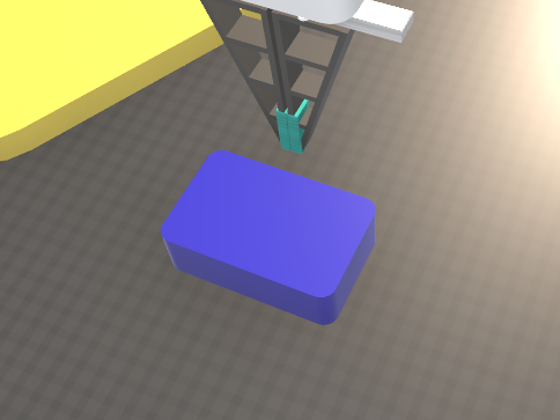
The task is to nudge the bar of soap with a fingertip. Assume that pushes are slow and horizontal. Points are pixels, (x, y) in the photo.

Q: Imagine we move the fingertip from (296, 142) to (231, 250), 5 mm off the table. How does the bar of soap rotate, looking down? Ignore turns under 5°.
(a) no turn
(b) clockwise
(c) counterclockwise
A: c
